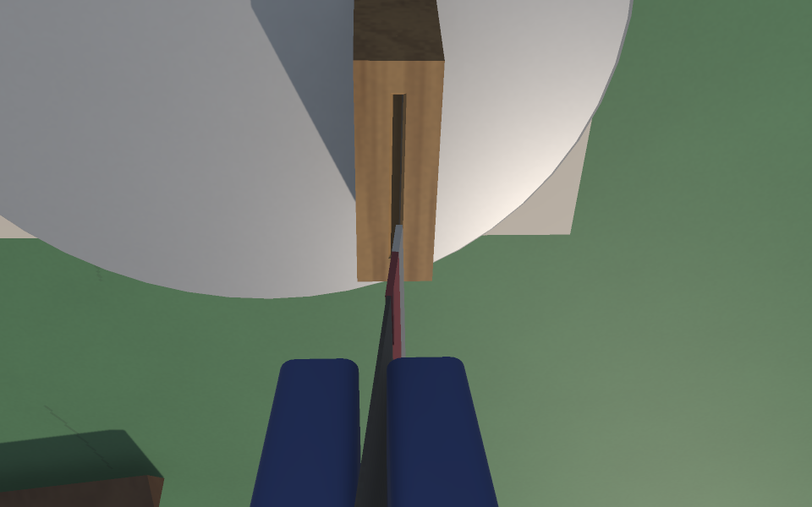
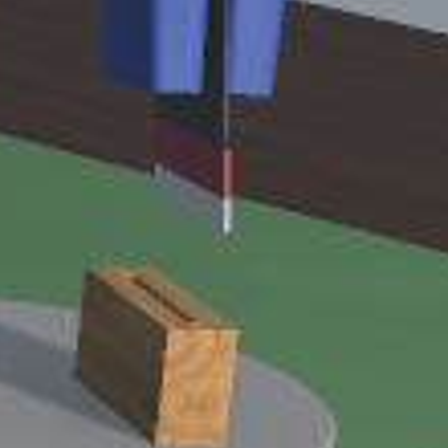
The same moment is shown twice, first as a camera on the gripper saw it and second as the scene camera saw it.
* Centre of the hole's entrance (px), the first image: (396, 182)
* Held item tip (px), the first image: (401, 305)
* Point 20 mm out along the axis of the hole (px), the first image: (402, 313)
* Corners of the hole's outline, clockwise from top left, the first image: (393, 95), (403, 95), (399, 256), (390, 256)
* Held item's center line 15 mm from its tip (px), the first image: (386, 419)
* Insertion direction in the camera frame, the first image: [-0.04, -0.66, 0.75]
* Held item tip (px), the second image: (192, 213)
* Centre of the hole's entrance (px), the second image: (160, 297)
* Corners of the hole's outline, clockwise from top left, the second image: (125, 274), (133, 275), (195, 321), (187, 320)
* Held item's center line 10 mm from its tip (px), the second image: (191, 132)
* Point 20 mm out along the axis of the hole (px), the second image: (178, 138)
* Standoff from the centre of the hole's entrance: 12.3 mm
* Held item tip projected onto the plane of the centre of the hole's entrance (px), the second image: (181, 311)
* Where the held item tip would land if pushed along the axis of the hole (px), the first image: (397, 229)
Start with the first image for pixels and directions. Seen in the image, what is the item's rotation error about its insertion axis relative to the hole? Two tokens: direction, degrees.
anticlockwise 2
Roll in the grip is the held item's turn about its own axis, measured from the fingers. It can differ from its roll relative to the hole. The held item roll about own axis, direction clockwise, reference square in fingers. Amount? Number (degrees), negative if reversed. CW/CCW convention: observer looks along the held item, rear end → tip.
-2
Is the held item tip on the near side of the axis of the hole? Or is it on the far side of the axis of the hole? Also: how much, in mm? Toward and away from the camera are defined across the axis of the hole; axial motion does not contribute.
6.7 mm to the far side
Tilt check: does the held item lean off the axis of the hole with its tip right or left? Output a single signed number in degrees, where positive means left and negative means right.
-7
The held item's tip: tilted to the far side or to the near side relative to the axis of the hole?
Far side
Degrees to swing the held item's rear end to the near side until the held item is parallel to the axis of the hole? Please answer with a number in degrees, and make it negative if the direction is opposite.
-2
